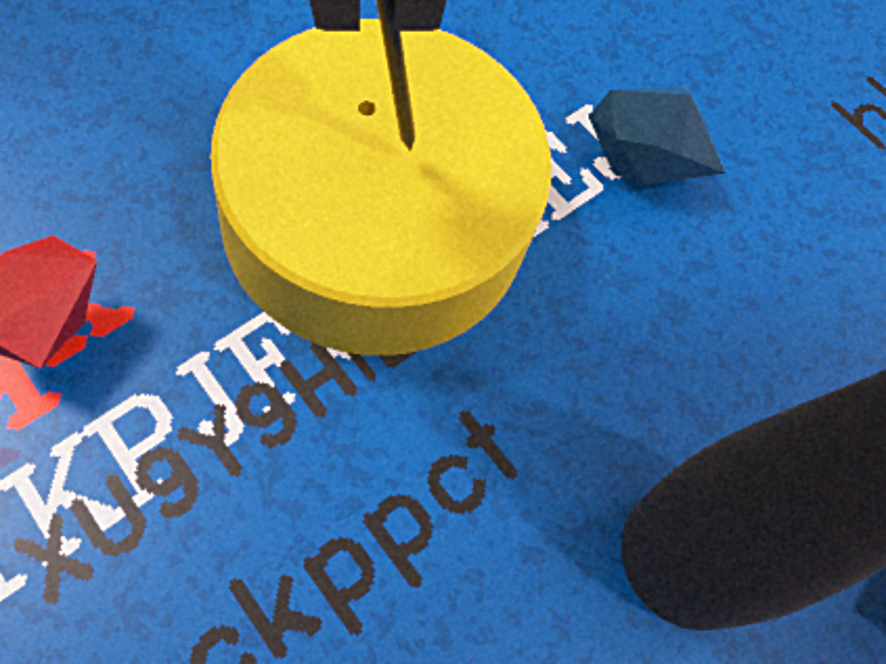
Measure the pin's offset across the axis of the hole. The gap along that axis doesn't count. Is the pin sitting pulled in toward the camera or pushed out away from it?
Pulled in toward the camera, 9.7 mm.
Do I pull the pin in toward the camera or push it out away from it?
Push it out away from the camera, 9.7 mm.
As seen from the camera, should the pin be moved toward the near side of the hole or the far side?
far
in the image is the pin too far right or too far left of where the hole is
too far right
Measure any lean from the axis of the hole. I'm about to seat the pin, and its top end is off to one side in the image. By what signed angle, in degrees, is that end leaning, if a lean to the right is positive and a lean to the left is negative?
-11°
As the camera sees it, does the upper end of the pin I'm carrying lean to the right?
No
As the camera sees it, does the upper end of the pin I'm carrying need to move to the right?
Yes
